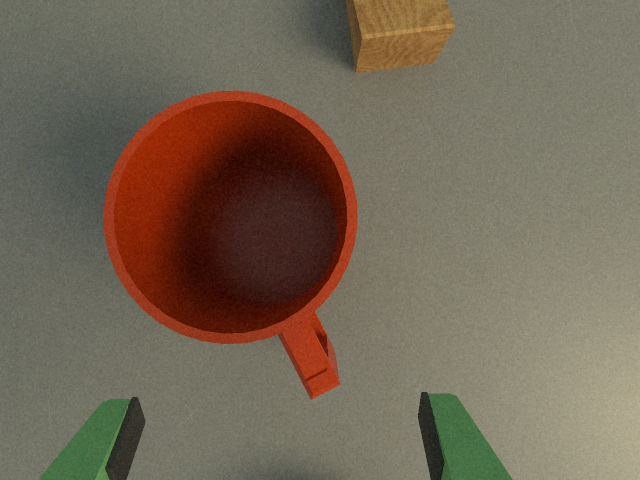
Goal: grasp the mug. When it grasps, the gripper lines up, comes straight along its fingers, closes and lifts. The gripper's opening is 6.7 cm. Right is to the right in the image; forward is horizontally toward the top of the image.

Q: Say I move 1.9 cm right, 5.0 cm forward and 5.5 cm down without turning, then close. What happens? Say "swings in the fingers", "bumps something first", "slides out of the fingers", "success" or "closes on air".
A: success

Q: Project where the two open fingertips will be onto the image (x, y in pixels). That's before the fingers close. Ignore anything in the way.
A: (253, 219) and (442, 216)

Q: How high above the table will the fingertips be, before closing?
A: 9.5 cm

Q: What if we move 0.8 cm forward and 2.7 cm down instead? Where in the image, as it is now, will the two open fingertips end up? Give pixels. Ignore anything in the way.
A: (175, 352) and (400, 348)

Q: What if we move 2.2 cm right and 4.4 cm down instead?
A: (256, 368) and (459, 365)

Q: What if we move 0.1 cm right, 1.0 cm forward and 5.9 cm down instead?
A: (203, 330) and (388, 327)

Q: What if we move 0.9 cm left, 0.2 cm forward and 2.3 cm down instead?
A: (141, 377) and (373, 373)

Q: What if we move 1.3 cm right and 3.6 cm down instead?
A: (222, 374) and (436, 370)

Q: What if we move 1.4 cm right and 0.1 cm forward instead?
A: (201, 404) and (478, 399)
